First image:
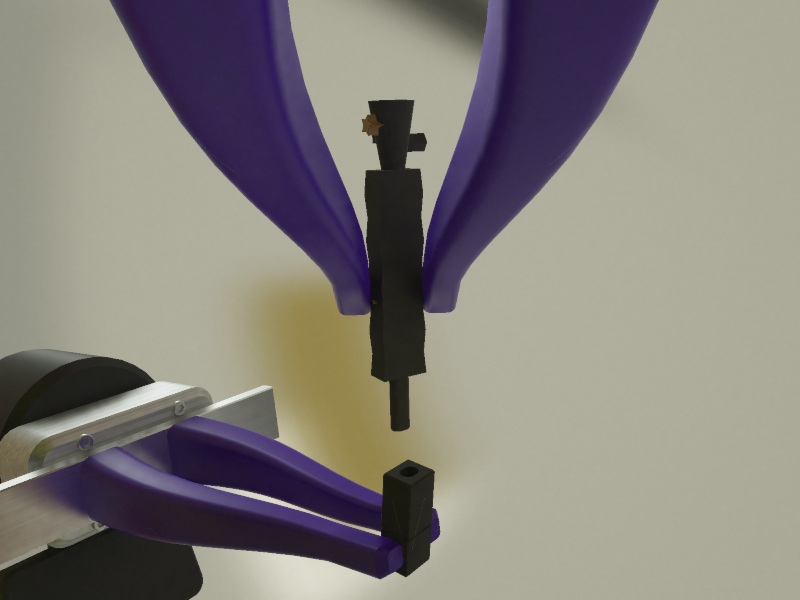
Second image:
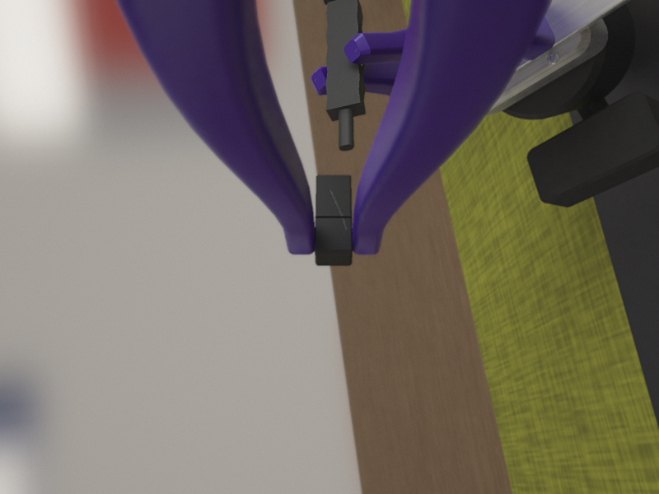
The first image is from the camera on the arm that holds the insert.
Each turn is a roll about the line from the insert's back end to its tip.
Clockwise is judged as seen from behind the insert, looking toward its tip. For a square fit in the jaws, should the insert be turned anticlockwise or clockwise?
clockwise

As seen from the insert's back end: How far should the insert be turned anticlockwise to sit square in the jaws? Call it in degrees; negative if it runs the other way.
-32

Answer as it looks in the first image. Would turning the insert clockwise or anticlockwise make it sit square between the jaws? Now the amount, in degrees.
32° clockwise

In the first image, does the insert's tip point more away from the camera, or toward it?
away

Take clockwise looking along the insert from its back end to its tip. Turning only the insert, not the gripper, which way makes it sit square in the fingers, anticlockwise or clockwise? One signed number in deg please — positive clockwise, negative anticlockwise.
32
